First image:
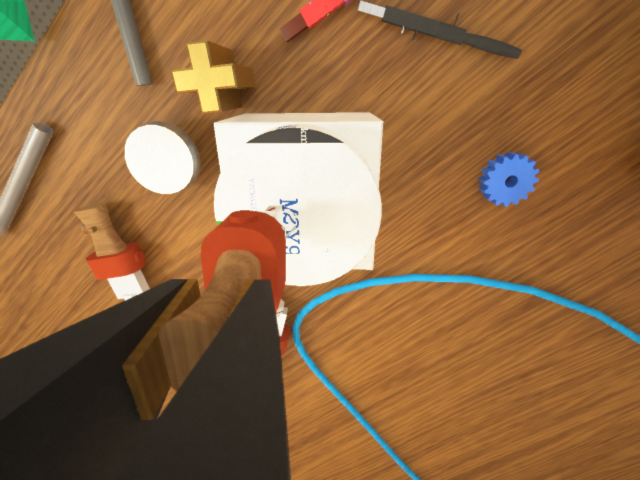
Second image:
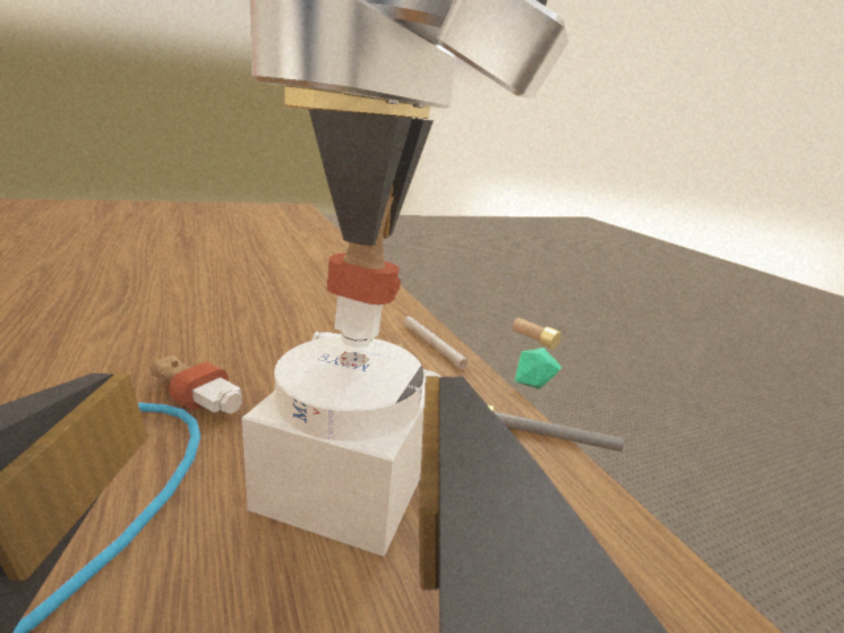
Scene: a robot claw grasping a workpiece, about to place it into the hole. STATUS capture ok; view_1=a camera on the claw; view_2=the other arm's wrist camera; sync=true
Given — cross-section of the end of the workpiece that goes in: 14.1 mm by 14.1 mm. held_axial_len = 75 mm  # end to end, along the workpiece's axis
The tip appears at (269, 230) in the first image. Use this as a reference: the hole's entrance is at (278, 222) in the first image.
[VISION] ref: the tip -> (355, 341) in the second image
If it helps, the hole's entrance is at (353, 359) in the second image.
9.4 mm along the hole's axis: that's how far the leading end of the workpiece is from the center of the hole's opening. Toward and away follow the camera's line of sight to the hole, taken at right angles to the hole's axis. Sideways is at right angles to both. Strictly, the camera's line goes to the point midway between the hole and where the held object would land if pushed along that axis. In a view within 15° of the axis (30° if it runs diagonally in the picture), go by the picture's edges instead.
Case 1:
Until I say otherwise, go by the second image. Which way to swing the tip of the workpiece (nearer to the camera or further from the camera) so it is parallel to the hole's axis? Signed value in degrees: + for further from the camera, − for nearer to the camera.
0

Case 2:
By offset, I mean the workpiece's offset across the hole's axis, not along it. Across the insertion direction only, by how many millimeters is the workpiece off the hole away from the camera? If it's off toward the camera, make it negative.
+2 mm

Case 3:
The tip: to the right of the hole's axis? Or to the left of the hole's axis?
Right

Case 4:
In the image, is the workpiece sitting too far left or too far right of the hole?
Right

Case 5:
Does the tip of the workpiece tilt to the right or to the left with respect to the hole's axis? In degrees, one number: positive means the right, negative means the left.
-3
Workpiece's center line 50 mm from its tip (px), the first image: (232, 294)
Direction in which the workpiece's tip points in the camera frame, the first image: [0.06, -0.38, 0.92]
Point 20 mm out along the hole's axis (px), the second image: (354, 324)
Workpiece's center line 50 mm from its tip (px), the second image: (365, 247)
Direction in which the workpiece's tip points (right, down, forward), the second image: [-0.15, 0.92, 0.37]
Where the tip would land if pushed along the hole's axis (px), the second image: (354, 357)
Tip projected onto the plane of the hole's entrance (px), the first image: (273, 222)
